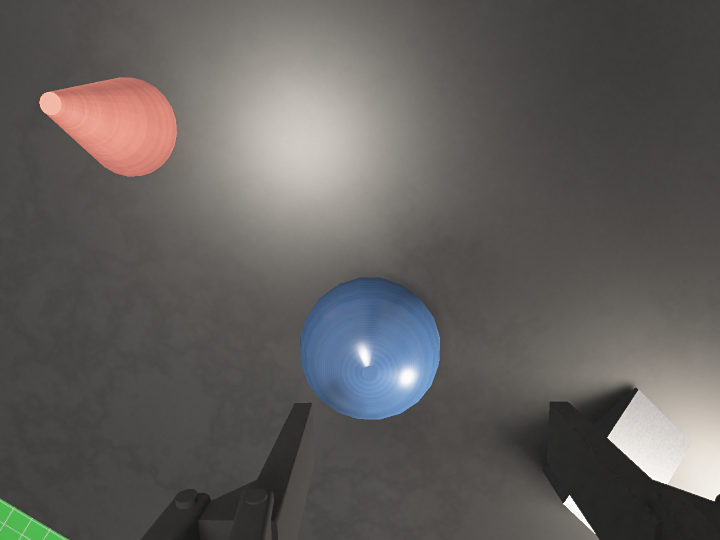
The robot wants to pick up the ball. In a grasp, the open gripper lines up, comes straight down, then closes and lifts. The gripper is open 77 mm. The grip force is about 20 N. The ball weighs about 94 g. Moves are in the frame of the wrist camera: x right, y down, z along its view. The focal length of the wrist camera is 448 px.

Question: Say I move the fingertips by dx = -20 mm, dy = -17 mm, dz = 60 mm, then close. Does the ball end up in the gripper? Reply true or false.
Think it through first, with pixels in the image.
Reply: Open fingertips: (283, 349) and (449, 348)
Their height above the table: 42 mm
Way in: clear.
The fingers overlap it by 25 mm from their tips.
Width at the pads: 63 mm
Once gripped, the pads press on it about 10° from head-on.
Weight: about 94 g
Center of mass: (369, 346), 2 mm horizontally from the middle of where it's gripped
The pads can hold that.
Answer: true

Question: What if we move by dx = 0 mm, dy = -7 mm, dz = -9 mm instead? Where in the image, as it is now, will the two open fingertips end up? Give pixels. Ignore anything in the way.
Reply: (310, 421) and (559, 420)

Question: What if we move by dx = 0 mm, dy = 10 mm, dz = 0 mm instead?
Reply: (313, 464) and (548, 463)

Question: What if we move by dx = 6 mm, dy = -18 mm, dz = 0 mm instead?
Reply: (332, 378) and (567, 376)

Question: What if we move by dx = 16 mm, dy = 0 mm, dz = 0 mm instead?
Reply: (362, 433) and (598, 432)

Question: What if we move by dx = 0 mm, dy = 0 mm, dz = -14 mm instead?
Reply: (308, 450) and (568, 450)

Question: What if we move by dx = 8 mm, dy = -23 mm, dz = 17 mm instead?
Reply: (339, 353) and (550, 351)
